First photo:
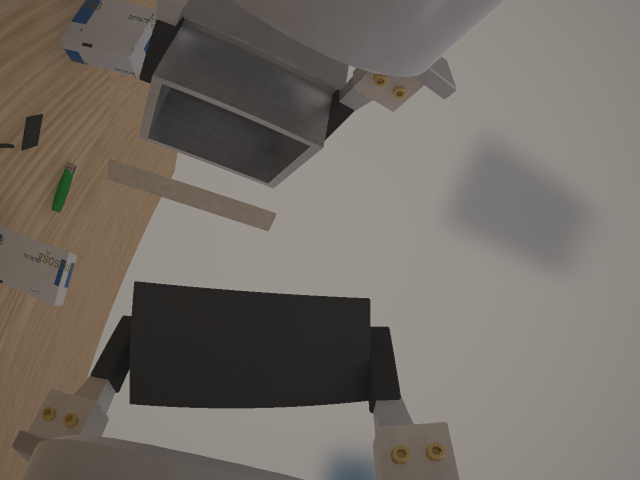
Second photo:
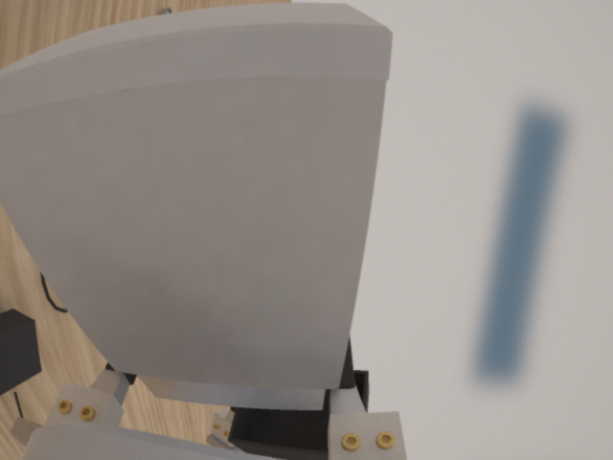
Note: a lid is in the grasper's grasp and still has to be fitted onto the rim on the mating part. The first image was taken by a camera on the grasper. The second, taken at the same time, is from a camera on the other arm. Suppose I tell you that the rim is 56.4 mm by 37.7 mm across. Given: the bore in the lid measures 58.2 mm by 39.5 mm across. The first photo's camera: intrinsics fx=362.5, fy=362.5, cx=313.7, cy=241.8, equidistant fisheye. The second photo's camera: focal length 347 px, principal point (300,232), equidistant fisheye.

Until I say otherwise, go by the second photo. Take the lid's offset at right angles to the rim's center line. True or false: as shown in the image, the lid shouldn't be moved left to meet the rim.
False
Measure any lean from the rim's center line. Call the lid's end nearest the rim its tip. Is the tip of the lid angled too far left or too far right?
Too far left
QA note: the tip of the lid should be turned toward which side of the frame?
Right
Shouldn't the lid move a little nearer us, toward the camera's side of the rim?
No
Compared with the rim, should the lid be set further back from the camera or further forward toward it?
Further back
